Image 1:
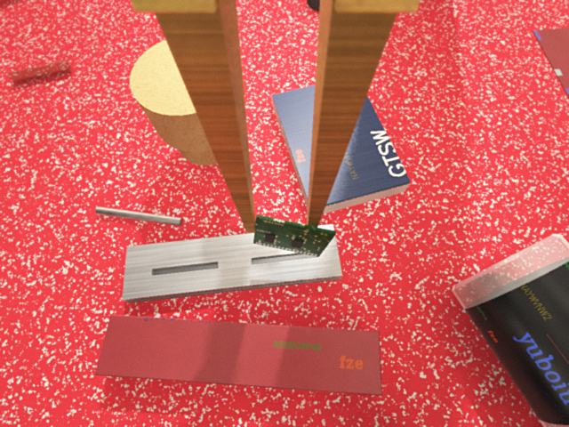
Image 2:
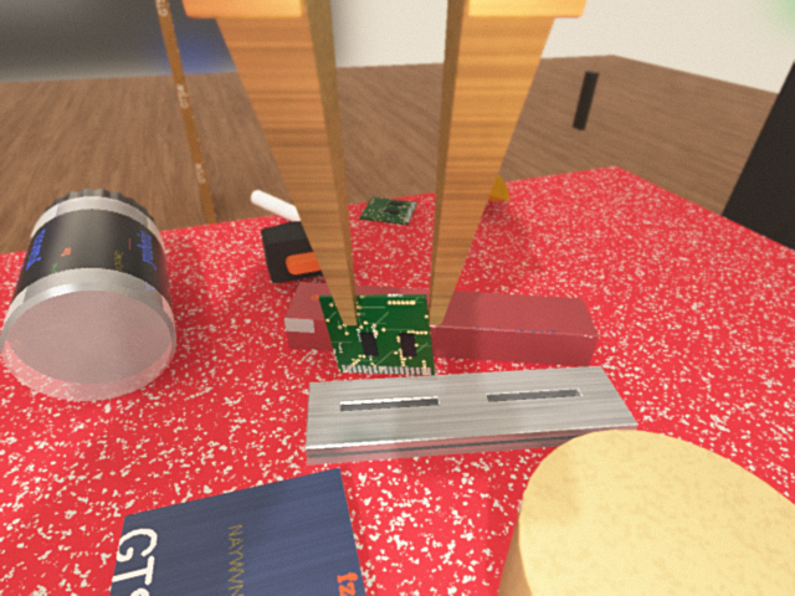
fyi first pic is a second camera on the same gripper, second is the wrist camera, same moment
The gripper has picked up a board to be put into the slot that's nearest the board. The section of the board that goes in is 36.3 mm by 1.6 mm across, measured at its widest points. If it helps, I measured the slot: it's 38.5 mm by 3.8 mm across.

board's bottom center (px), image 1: x=286, y=249
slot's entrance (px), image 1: x=284, y=257
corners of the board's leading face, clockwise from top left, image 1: x=253, y=240, x=319, y=254, x=319, y=257, x=253, y=243
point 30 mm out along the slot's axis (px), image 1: x=282, y=239
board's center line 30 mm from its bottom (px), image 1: x=294, y=228
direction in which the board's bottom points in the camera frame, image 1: [-0.13, 0.40, 0.91]
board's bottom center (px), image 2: x=386, y=372
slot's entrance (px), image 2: x=390, y=403
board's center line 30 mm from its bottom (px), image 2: x=373, y=308
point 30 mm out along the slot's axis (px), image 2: x=391, y=346
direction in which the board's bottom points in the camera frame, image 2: [0.13, 0.80, 0.59]
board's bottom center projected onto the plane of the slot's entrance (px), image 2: x=386, y=403
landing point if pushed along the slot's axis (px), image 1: x=287, y=258
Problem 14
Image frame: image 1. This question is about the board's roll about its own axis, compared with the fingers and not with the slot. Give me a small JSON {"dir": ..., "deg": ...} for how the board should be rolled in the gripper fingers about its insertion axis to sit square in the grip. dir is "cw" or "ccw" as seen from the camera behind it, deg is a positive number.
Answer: {"dir": "ccw", "deg": 10}
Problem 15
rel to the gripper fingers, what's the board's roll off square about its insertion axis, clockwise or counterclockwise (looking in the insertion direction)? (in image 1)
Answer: clockwise
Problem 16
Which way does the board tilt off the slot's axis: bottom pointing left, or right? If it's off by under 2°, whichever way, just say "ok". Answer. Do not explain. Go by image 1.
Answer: left
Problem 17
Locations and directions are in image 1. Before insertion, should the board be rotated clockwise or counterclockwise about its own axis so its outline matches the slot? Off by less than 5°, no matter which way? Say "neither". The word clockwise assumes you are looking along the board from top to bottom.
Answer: counterclockwise
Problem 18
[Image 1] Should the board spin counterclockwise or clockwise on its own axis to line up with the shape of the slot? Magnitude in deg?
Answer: counterclockwise, 16°
